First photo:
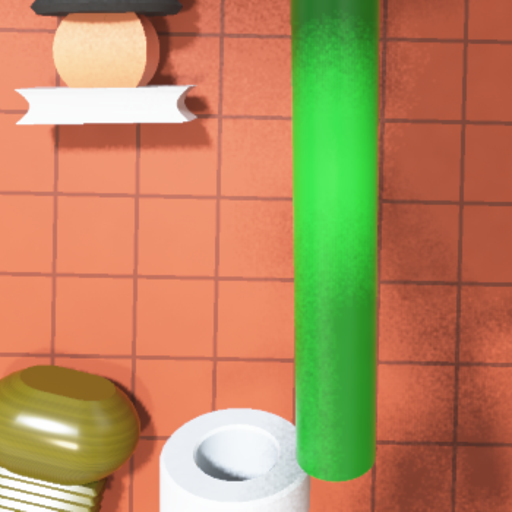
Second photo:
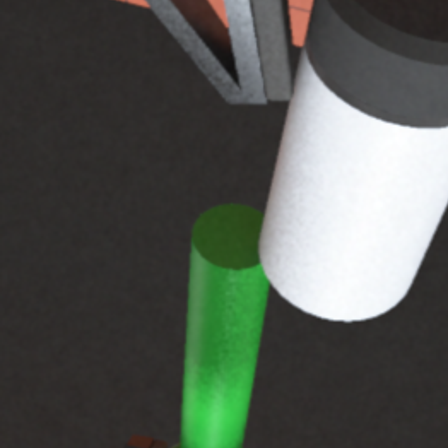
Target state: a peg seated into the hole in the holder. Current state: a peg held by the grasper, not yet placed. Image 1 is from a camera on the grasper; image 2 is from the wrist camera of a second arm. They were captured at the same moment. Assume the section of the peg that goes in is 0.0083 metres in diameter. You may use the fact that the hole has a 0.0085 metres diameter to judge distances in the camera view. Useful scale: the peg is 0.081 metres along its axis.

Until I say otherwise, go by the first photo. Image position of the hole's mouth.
(236, 451)
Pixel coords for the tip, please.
(335, 454)
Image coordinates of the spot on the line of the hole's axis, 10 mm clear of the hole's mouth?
(238, 364)
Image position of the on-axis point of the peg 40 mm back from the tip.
(335, 78)
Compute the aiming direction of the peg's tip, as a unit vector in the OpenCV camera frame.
[0.01, 0.98, 0.18]
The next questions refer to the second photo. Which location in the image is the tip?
(234, 236)
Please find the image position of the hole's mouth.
(337, 255)
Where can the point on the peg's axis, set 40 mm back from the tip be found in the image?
(213, 422)
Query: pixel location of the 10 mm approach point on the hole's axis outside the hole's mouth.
(319, 309)
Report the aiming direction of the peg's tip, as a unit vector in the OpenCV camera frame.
[0.20, -0.63, -0.75]
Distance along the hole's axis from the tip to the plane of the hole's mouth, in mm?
0.3 mm
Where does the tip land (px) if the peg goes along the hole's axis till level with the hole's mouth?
(235, 233)
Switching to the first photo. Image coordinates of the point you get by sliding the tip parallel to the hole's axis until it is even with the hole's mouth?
(335, 457)
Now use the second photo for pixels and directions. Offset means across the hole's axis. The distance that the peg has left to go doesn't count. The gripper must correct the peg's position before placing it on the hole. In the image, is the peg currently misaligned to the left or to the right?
To the left
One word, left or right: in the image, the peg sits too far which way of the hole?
left
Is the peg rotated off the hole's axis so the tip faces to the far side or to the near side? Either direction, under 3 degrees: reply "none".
none
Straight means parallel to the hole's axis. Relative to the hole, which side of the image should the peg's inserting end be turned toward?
Right
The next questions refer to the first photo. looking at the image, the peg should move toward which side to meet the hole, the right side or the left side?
the left side
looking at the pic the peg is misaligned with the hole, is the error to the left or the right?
to the right
